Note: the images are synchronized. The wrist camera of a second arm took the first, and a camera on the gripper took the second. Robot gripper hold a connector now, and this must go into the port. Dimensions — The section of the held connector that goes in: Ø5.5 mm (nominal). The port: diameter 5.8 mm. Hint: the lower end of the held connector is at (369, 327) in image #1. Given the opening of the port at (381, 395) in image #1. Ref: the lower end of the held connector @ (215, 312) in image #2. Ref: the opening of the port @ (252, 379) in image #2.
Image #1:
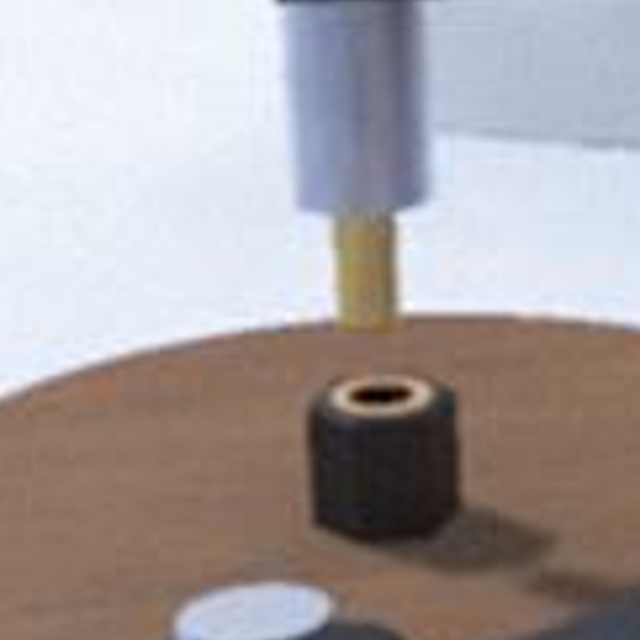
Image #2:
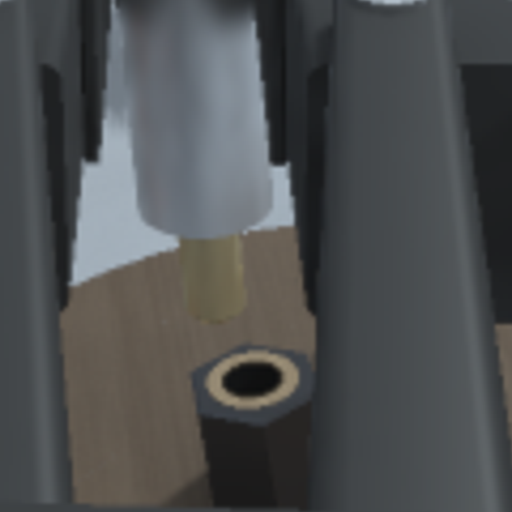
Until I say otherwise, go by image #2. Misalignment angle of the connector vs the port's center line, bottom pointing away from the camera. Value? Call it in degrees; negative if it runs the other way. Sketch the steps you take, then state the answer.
If it were straight, the connector would be seen about 58° from end-on
It's seen about 58° from end-on
Its upper end leans 58 - 58 = 0°
Answer: 0

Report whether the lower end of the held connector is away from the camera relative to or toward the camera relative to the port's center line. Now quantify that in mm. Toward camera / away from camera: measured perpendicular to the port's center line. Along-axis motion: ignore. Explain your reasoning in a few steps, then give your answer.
Image #2: bottom at (215, 312), port at (252, 379)
Image #1: bottom at (369, 327), port at (381, 395)
Let g be the gap along the axis, d the offset away from image #2's camera, and s the offset to the right in image #2
s ≈ -2.3 mm
In image #2 it looks 6.2 mm out along the axis: 0.82 g + 0.57 d = 6.2
In image #1 it looks -0.6 mm across the axis (right is positive): -1.0 d - 0.09 s = -0.6
Solving: g = 7.0 mm, d = 0.8 mm
Answer: Away, 0.8 mm

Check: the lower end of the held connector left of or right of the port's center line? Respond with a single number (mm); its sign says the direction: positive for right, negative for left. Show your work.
Bottom at (215, 312), port at (252, 379)
Gap along the axis ≈ 6.9 mm
Pushed straight in, it lands at (227, 377)
Its miss has a component of 25.0 px left
Scale that way ≈ 11.06 px/mm
Offset = 25.0 / 11.06 = 2.3 mm
Answer: -2.3
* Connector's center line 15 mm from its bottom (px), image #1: (360, 151)
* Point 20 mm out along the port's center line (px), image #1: (369, 167)
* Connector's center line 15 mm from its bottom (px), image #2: (201, 162)
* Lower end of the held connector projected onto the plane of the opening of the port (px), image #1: (374, 405)
